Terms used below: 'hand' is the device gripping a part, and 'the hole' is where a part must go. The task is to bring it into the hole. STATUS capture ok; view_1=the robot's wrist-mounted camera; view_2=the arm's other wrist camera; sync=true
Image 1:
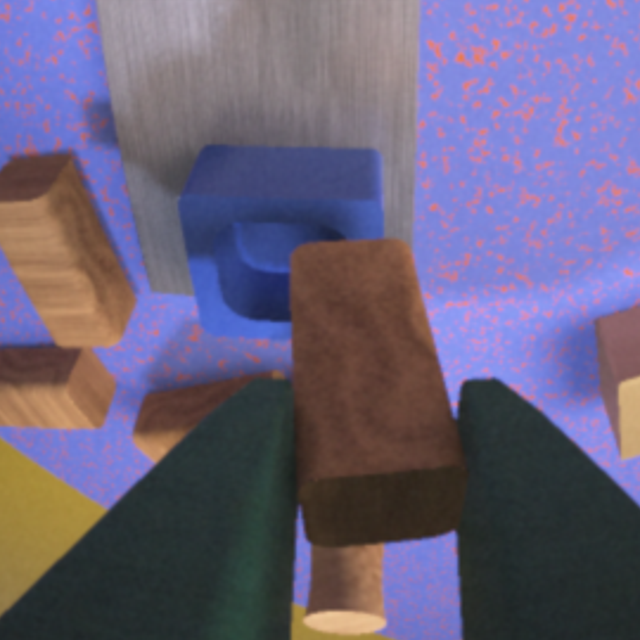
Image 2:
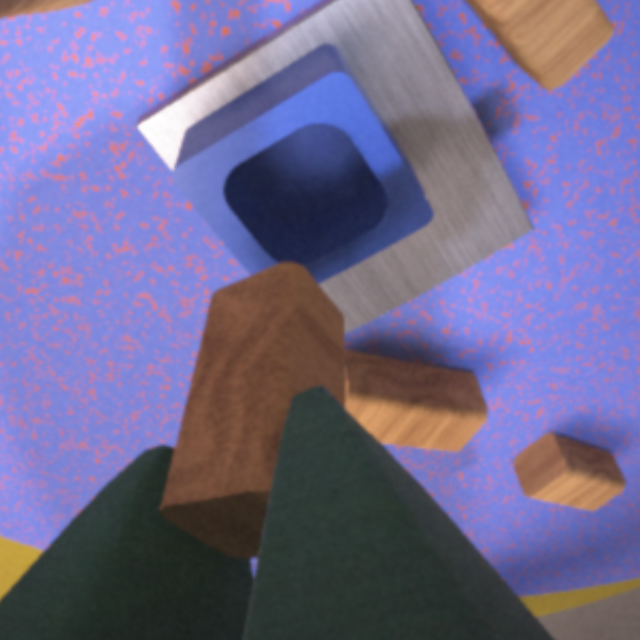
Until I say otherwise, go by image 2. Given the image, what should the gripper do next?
Tilt the part's back end 6 degrees to the right and 4 degrees toward the viewer, pivoting on its tip. Shift the part 0.67 cm to the right and 1.53 cm toward the viewer. Then push it straight in.

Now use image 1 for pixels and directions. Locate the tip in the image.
(351, 285)

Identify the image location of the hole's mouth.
(284, 276)

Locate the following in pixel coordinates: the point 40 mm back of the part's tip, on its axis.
(381, 494)

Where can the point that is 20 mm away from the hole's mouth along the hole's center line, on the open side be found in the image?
(271, 354)

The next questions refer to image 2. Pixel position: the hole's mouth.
(306, 199)

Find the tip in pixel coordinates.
(277, 311)

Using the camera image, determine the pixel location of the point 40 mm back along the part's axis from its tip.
(254, 512)

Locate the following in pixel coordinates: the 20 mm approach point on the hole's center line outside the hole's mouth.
(315, 264)

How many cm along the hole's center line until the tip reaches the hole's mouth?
1.30 cm

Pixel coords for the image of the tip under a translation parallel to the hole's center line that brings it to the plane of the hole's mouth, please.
(276, 268)

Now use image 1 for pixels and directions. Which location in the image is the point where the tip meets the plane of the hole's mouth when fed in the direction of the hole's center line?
(354, 236)

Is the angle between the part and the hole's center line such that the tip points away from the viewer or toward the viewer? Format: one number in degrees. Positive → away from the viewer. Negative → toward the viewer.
1
